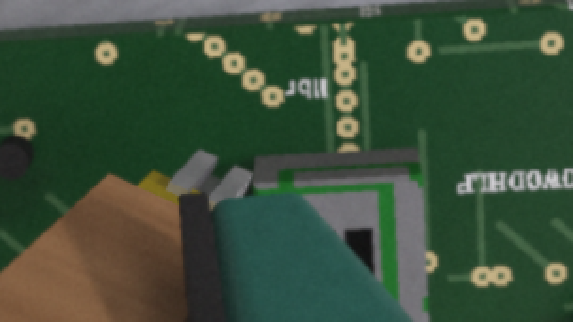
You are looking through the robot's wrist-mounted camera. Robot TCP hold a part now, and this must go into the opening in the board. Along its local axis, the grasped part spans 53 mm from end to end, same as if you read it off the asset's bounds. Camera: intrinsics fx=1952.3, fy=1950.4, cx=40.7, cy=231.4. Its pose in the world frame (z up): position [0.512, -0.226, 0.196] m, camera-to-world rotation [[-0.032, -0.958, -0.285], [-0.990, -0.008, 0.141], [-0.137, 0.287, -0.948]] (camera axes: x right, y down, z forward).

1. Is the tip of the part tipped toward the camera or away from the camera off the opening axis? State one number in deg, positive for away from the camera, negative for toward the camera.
1.5

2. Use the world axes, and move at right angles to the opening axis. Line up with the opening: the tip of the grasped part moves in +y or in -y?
-y

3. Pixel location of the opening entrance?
(341, 260)

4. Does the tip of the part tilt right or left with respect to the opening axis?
Right

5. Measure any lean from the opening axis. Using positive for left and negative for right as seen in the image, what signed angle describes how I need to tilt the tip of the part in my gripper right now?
8.2°

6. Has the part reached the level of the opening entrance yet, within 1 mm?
No

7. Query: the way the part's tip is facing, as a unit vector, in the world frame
[-0.03, -0.14, -0.99]

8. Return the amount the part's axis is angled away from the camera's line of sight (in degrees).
17.3°

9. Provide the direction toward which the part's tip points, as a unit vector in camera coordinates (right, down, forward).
[0.28, -0.25, 0.93]

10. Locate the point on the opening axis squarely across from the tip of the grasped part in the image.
(342, 288)

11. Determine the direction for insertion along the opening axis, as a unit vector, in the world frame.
[0.00, 0.00, -1.00]

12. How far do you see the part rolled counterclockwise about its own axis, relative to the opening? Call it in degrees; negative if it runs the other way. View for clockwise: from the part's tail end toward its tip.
-26.3

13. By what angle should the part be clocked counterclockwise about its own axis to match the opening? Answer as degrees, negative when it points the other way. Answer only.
26.3

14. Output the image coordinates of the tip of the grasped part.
(215, 186)

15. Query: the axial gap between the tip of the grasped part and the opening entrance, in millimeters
7 mm

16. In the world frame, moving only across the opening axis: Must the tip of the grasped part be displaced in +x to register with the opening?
No

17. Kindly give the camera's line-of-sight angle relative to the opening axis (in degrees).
17.5°

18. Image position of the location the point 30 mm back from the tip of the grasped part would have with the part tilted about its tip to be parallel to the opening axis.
(189, 316)

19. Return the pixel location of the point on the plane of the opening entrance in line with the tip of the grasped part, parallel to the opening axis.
(220, 163)

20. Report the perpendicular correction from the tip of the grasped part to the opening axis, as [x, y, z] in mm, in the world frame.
[-8.0, -9.5, 0.0]

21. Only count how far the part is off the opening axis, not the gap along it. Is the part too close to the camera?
Yes.

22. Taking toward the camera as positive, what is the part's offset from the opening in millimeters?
7 mm

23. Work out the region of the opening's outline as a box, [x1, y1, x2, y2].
[308, 229, 374, 291]

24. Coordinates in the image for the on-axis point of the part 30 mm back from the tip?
(121, 298)

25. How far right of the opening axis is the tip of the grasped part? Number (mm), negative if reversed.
-10

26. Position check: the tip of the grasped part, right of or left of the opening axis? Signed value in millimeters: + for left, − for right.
10
